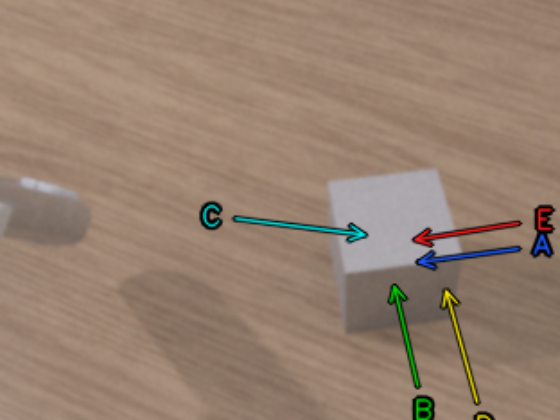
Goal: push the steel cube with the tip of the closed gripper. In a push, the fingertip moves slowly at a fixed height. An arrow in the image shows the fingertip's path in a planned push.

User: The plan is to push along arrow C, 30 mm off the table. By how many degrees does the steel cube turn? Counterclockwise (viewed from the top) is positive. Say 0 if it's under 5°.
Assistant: 0
